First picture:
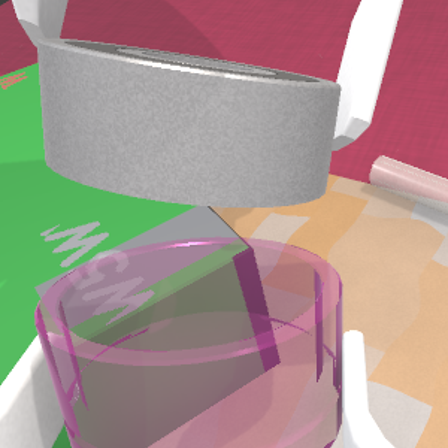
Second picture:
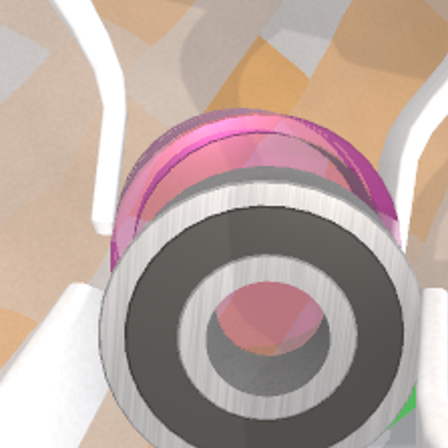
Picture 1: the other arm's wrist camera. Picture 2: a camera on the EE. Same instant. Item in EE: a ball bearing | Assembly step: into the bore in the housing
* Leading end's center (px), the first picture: (194, 169)
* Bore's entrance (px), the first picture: (194, 285)
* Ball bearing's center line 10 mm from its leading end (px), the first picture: (197, 88)
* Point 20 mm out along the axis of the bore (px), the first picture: (174, 137)
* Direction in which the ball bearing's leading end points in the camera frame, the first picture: [-0.15, 0.89, 0.44]
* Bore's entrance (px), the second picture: (265, 258)
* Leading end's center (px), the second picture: (270, 305)
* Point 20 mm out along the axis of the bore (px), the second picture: (290, 293)
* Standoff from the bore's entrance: 15.3 mm
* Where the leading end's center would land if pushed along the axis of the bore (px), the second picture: (254, 277)
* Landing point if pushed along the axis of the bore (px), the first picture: (207, 276)

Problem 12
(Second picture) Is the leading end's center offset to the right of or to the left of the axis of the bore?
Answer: Left

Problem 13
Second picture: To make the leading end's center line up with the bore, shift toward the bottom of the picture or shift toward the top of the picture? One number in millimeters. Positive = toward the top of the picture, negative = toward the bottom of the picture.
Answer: 2.7

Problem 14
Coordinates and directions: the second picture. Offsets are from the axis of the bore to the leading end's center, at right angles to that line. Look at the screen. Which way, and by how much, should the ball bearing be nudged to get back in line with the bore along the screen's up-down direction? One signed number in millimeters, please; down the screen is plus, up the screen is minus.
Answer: -2.7 mm

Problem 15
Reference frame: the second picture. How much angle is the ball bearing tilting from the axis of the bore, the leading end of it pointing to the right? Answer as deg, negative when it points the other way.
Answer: 9.6

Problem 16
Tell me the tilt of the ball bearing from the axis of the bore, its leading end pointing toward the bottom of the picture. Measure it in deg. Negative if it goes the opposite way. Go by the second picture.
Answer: -0.7

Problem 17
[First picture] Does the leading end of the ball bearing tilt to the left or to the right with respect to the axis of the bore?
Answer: Left

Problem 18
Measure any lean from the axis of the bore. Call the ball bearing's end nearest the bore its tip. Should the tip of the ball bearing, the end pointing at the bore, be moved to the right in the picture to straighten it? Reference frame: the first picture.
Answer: Yes
